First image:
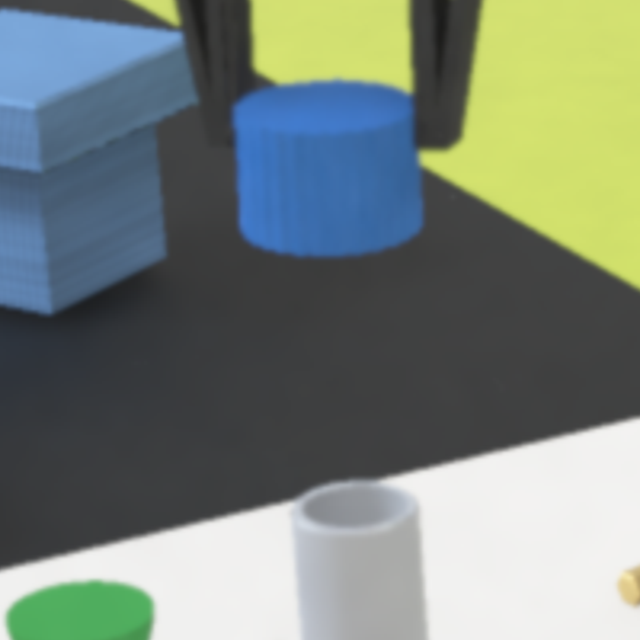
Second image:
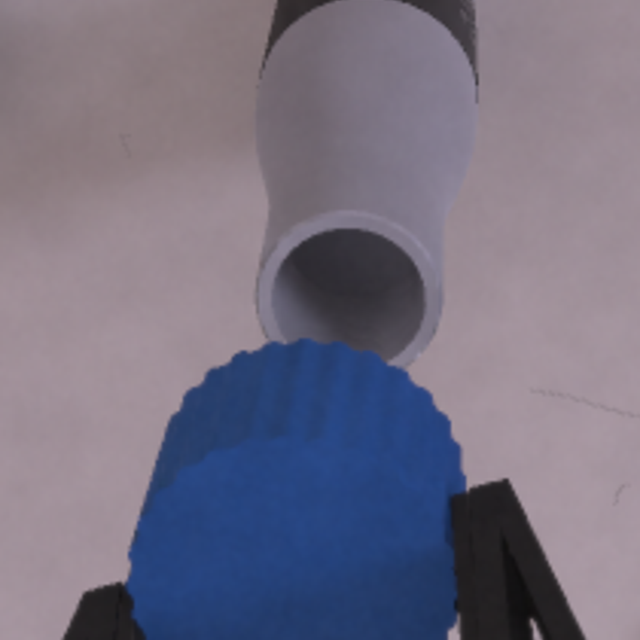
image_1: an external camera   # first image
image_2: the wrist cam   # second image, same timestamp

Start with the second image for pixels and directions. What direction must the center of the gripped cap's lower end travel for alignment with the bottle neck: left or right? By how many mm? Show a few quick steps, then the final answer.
Leading end at [311, 479], bottle neck at [348, 300]
Gap along the axis ≈ 37.5 mm
Pushed straight on, it lands at [334, 277]
Its miss has a component of 16.6 px left
Scale that way ≈ 11.77 px/mm
Offset = 16.6 / 11.77 = 1.4 mm
Final answer: Right, 1.4 mm
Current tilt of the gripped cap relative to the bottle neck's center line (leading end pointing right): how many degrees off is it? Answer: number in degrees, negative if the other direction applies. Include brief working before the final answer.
Leading end at [311, 479]
10 mm back along its center line: [299, 548]
If it were straight, that would be at [303, 547]
The difference has a component of 4.4 px left
At about 14.87 px/mm, that's 4.4 / 14.87 = 0.3 mm
Its back end leans asin(0.3 / 10) = 2° that way, so its leading end points right
Final answer: 2
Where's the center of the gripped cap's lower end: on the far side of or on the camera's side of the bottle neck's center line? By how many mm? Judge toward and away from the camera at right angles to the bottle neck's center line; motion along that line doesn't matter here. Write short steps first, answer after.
The second image: leading end at [311, 479], bottle neck at [348, 300]
The first image: leading end at [331, 225], bottle neck at [354, 506]
Let g be the gap along the axis, d the offset away from the second image's camera, and s the offset to the right in the second image
s ≈ -1.4 mm
In the second image it looks 12.9 mm out along the axis: 0.39 g + 0.92 d + 0.01 s = 12.9
In the first image it looks 33.6 mm out along the axis: 0.92 g + 0.29 d + 0.26 s = 33.6
Solving: g = 37.5 mm, d = -1.9 mm
Final answer: Camera's side, 1.9 mm
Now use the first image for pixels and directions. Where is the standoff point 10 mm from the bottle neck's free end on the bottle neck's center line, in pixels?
[349, 430]
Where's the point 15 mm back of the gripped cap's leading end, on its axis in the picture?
[326, 106]
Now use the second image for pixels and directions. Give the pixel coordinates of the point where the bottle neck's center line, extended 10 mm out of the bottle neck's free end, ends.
[343, 348]
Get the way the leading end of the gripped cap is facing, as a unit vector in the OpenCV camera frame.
[0.09, -0.32, 0.94]
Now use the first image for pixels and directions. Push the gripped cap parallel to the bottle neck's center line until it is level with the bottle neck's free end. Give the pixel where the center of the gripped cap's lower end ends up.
[353, 514]
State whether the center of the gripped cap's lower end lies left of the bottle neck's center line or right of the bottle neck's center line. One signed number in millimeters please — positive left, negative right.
0.2
